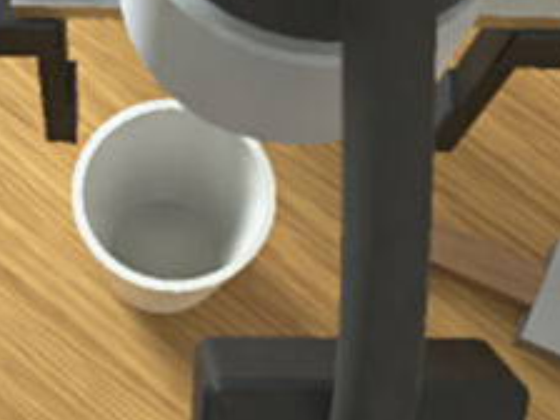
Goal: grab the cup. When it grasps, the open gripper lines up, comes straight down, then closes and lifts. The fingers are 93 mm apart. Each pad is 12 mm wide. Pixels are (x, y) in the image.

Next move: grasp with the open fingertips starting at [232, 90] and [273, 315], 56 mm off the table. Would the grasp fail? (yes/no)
yes
